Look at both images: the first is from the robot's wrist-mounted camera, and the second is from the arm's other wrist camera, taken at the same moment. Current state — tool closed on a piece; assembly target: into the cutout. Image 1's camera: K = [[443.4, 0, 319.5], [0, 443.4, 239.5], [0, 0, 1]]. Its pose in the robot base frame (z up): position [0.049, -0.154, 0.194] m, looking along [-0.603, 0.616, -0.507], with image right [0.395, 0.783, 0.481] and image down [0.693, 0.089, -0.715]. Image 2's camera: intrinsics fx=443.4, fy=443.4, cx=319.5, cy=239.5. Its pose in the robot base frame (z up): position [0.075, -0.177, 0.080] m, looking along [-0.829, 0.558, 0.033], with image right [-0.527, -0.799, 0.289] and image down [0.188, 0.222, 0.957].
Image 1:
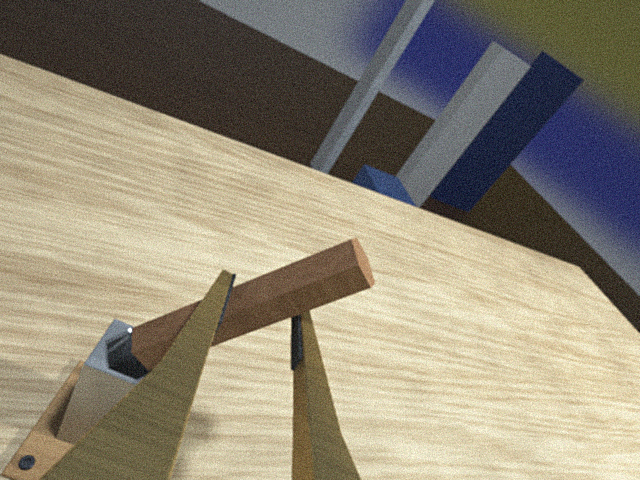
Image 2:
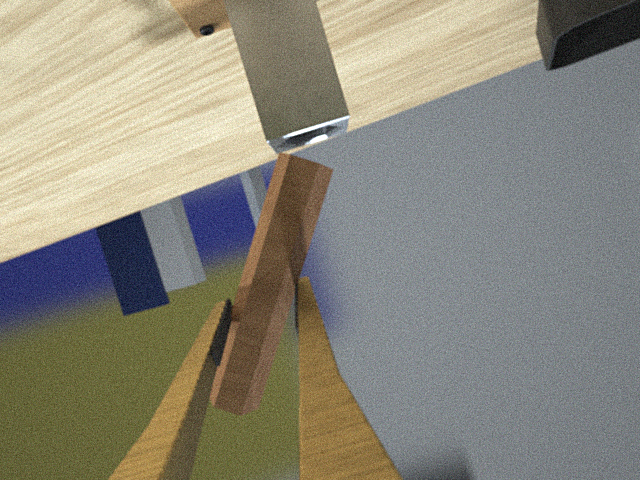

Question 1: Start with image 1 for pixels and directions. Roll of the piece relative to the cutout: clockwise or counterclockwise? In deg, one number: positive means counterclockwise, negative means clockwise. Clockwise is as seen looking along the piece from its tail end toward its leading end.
0
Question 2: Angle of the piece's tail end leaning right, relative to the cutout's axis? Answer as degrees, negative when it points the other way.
34
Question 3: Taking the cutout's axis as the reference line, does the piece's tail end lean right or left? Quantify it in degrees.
Right, 34°
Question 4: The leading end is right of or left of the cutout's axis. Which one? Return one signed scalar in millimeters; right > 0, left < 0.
3.2
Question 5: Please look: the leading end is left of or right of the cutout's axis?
Right
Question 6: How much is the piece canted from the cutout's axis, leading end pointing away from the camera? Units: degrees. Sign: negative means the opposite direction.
-2
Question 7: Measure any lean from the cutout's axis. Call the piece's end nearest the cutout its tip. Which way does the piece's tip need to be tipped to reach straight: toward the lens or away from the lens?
Away from the lens, by 2°.
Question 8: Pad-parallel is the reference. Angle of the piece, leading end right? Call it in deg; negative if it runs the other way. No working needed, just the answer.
-34
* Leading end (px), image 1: [148, 345]
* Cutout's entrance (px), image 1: [134, 353]
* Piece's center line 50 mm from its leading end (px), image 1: [271, 297]
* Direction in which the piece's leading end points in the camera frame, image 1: [-0.89, 0.37, 0.26]
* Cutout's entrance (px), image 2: [310, 137]
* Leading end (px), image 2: [306, 160]
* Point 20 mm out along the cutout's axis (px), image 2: [328, 198]
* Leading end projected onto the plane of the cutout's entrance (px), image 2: [300, 140]
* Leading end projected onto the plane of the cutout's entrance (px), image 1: [143, 356]
